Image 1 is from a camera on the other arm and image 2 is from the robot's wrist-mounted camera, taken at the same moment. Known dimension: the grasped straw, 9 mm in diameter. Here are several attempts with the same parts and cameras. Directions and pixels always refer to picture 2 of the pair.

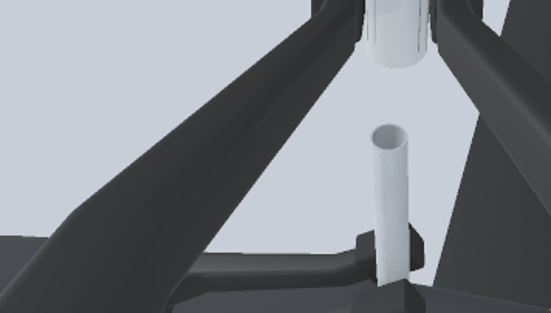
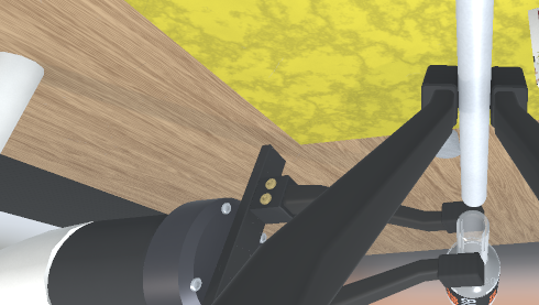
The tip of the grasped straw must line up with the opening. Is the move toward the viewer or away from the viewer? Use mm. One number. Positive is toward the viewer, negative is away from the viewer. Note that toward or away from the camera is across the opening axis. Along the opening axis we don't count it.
-1.4

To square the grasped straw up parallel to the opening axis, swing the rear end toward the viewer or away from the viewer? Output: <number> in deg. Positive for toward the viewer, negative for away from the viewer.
2

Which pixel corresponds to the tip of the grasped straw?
(474, 195)

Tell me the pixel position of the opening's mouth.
(473, 225)

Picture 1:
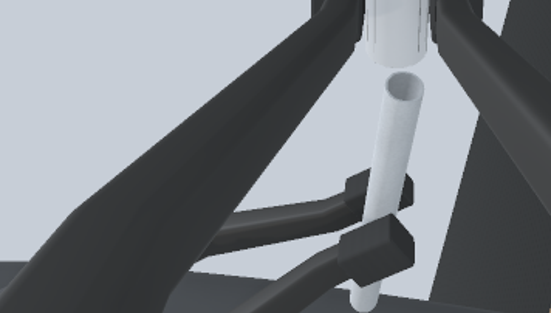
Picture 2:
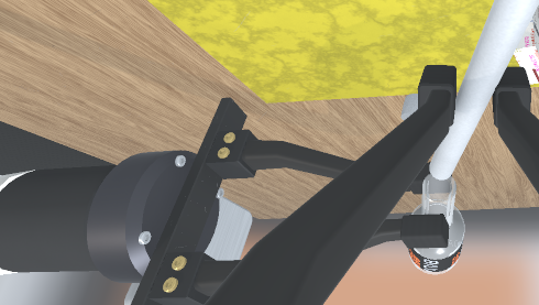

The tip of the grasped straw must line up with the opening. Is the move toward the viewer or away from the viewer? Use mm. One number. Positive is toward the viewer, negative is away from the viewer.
2.1

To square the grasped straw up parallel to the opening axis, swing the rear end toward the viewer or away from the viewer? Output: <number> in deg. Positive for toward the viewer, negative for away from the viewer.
-6

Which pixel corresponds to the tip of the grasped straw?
(441, 168)

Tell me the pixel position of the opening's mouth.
(439, 186)

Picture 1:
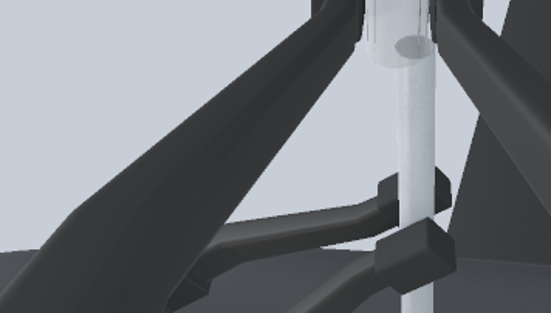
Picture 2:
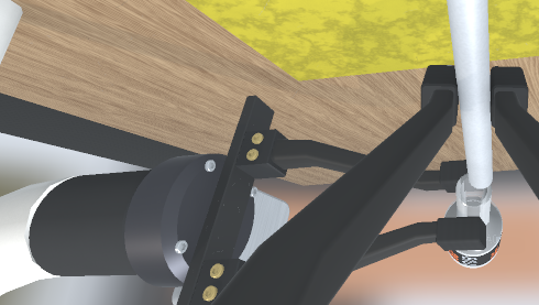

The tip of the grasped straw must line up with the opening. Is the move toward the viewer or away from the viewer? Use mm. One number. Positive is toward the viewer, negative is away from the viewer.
4.2

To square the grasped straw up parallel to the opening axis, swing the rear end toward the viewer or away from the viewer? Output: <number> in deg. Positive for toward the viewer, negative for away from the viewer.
2

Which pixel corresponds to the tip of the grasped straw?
(480, 177)

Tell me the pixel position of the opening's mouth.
(473, 189)

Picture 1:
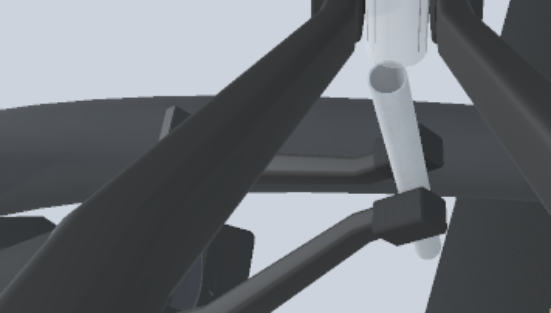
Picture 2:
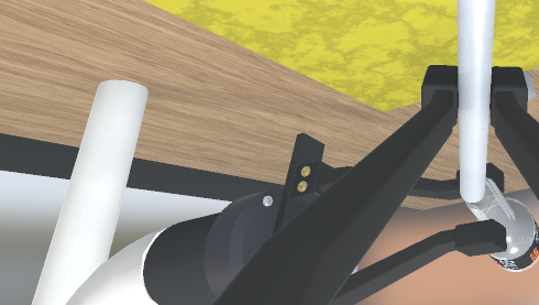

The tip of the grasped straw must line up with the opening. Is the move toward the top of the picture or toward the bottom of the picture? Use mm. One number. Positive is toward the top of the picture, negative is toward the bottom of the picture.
1.8

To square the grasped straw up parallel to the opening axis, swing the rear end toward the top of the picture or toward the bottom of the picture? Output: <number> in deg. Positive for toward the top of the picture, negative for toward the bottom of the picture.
-7

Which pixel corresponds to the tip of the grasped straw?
(472, 191)

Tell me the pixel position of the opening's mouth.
(480, 193)
